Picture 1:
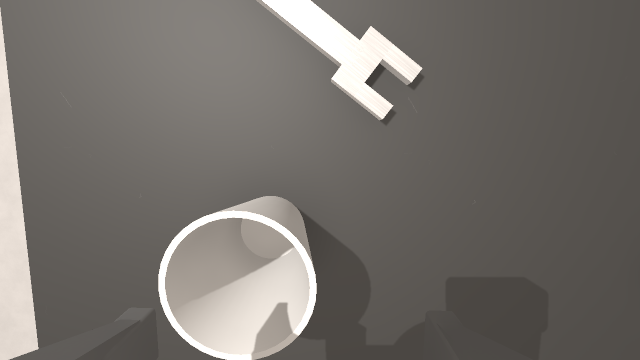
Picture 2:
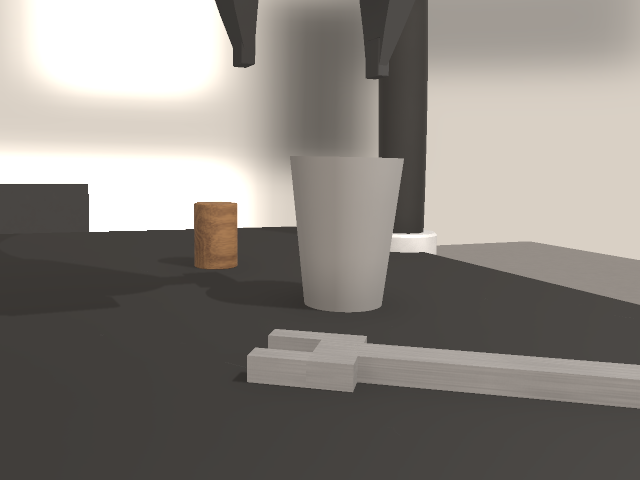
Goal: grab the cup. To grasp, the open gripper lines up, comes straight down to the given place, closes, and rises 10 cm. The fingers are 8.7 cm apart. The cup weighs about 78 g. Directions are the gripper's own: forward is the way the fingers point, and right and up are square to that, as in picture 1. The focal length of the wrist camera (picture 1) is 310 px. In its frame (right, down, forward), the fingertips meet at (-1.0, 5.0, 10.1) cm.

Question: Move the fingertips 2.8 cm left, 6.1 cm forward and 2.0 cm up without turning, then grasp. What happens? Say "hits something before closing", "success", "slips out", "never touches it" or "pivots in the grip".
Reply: slips out

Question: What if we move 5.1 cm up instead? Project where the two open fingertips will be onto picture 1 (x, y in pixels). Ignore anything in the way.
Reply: (147, 178) and (432, 180)

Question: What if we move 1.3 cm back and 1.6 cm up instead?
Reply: (130, 309) and (441, 312)
